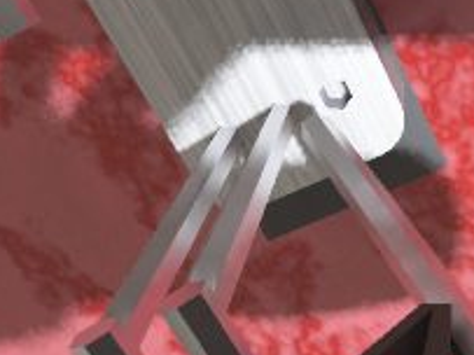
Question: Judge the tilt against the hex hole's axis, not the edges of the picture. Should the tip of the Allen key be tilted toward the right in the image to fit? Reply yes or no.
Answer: yes

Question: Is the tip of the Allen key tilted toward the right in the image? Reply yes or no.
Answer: no

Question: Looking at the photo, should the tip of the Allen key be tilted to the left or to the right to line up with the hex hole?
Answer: To the right.

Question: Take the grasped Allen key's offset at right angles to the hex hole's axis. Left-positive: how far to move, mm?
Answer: -1.8 mm

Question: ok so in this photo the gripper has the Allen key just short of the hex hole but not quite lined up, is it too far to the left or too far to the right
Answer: too far to the left

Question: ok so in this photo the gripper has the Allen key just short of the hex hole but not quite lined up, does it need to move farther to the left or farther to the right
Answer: farther to the right

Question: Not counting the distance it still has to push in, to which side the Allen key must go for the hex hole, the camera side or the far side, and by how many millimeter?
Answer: To the camera side, 1.3 mm.

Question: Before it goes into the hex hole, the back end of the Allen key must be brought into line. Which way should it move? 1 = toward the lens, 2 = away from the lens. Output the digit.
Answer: 1

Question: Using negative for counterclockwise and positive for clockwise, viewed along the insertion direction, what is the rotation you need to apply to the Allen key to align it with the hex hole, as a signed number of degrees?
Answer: -22°

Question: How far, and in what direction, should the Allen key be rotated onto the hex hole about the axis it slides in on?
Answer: 22 degrees counterclockwise

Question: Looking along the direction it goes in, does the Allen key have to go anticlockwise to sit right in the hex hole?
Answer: Yes
